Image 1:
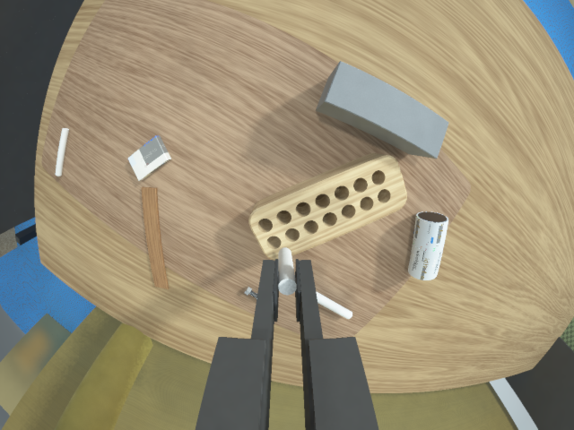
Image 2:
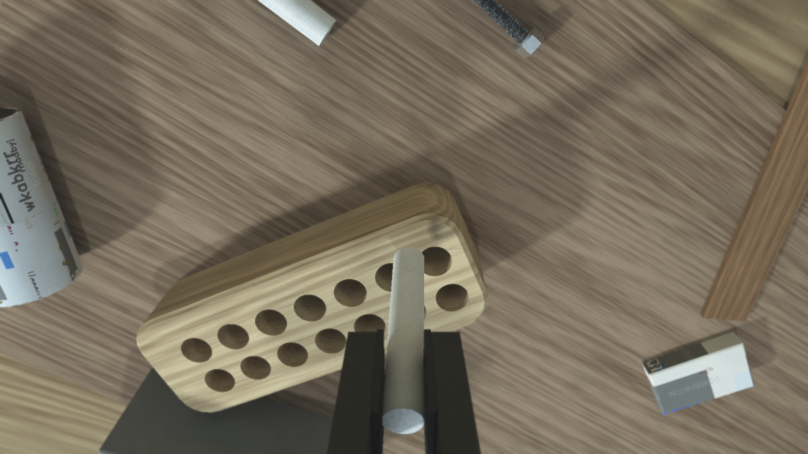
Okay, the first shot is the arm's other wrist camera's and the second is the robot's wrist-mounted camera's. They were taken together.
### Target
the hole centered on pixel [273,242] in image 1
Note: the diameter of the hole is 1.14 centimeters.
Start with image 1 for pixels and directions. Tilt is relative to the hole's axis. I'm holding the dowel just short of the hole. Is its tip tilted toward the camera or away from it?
Away from the camera.
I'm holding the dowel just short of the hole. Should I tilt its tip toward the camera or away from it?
Toward the camera.
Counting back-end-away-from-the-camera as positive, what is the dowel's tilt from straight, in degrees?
-10 degrees
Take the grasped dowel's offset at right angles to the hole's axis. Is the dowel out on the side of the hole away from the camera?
Yes
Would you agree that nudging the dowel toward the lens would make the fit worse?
No
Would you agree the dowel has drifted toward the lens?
No
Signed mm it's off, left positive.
-8.9 mm
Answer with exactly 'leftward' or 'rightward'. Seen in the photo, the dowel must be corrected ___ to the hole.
leftward
